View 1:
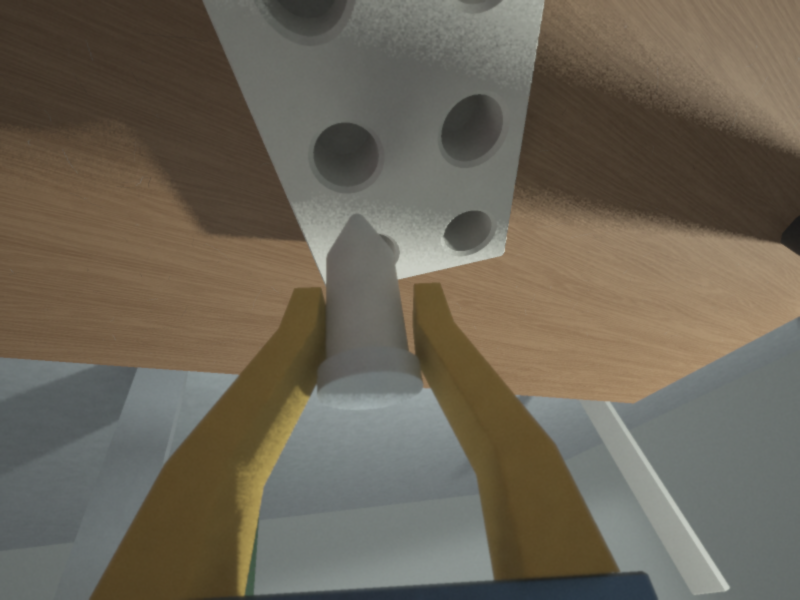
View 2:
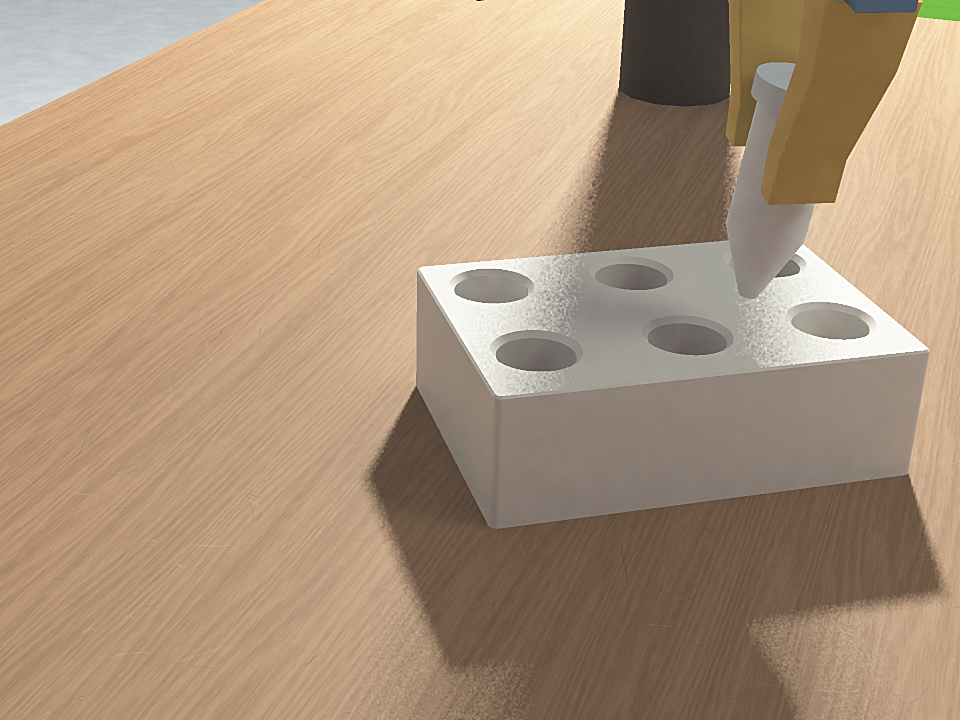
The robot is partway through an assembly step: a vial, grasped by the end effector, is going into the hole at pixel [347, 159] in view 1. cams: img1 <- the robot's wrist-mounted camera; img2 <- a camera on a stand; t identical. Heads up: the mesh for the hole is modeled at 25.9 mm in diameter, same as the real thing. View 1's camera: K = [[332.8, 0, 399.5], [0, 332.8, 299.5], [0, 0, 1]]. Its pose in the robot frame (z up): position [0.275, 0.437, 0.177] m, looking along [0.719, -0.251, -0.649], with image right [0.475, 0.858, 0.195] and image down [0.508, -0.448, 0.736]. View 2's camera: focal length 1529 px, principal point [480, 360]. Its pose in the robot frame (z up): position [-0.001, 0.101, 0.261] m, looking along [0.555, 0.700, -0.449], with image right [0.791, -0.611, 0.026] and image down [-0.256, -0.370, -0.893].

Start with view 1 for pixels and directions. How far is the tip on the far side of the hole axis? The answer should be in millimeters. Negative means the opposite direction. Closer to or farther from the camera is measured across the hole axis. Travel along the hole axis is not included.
+19.2

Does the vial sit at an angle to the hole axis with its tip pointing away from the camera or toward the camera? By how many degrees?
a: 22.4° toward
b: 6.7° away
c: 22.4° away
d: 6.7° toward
d

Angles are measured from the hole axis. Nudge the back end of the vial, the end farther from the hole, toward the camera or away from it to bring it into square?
Toward the camera

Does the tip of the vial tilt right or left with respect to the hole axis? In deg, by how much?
4.3° right

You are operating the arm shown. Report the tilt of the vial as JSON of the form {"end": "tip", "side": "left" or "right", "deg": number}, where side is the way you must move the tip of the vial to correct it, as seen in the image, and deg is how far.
{"end": "tip", "side": "left", "deg": 4.3}
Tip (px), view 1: [357, 219]
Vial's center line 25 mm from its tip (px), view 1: [360, 265]
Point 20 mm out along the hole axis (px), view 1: [352, 185]
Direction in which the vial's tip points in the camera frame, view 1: [-0.13, -0.82, 0.56]
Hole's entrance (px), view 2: [687, 334]
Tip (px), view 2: [747, 294]
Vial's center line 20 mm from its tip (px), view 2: [763, 238]
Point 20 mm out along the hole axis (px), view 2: [693, 278]
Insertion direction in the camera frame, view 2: [-0.03, 0.89, 0.45]
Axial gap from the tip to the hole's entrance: 13.4 mm
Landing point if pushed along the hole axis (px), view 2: [743, 331]
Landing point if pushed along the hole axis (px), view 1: [353, 201]
